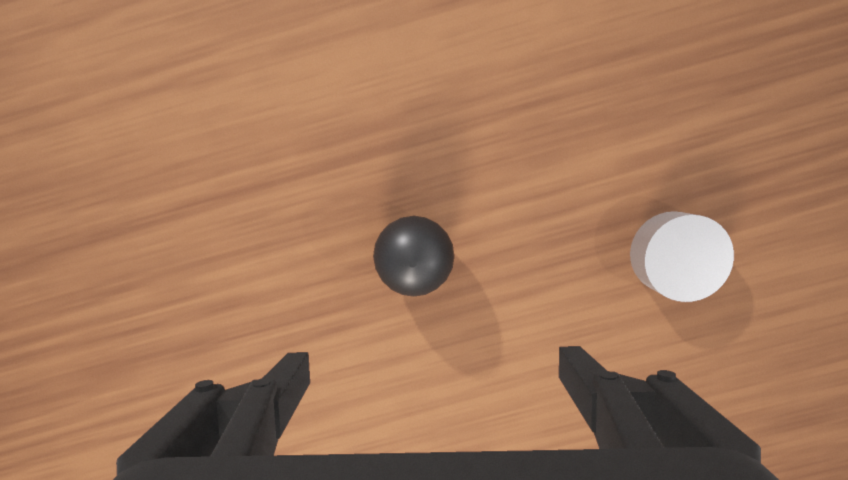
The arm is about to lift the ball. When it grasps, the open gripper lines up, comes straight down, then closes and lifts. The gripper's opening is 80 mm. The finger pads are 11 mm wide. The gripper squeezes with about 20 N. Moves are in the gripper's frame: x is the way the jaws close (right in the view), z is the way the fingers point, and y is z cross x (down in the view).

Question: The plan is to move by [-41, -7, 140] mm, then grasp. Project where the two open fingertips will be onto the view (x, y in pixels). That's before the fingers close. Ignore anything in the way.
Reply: [293, 266] and [430, 262]

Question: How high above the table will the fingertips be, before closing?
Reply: 32 mm

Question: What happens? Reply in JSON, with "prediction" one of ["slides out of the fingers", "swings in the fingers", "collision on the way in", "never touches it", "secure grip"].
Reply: {"prediction": "collision on the way in"}

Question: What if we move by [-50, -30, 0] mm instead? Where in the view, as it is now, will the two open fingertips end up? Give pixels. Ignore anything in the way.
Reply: [145, 279] and [399, 273]

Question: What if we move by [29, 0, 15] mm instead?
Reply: [402, 349] and [632, 344]

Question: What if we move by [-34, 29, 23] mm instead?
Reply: [236, 421] and [450, 416]

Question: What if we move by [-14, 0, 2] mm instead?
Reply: [268, 367] and [515, 361]

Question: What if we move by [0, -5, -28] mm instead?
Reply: [284, 392] and [584, 385]

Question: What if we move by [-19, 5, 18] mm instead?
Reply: [268, 364] and [492, 359]

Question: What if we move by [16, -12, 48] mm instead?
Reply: [372, 294] and [568, 289]
